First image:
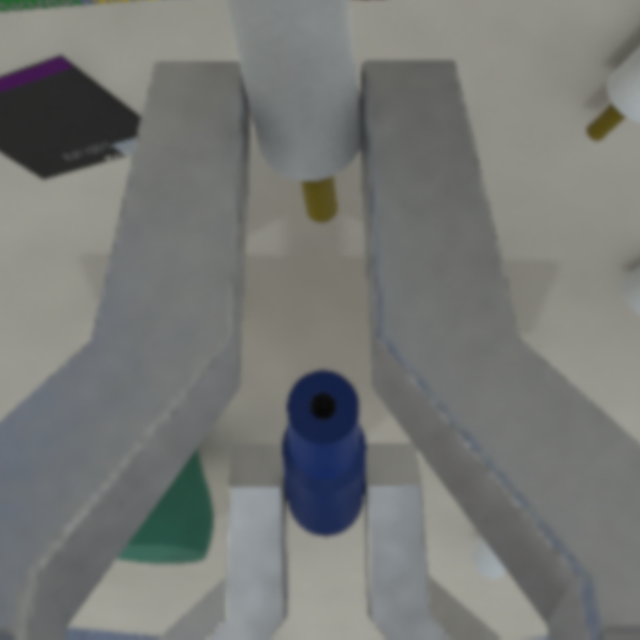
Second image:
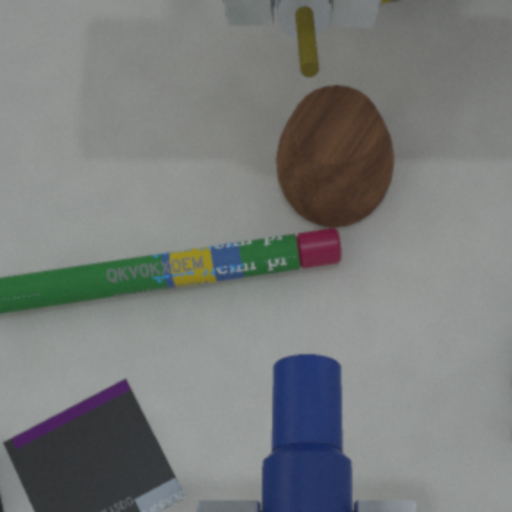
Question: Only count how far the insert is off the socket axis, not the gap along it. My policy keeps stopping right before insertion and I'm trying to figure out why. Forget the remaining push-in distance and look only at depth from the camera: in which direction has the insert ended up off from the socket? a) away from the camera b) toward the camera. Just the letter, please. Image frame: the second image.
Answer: b
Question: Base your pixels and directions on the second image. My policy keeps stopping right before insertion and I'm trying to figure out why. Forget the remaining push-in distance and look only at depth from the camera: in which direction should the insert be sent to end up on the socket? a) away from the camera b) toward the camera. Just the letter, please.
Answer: a
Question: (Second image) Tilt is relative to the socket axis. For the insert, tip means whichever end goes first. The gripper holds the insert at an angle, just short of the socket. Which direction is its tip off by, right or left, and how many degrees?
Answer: Right, 5 degrees
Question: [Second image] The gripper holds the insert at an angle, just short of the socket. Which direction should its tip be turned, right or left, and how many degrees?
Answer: Left, 5 degrees
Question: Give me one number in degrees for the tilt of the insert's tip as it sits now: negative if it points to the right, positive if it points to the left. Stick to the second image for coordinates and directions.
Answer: -5°
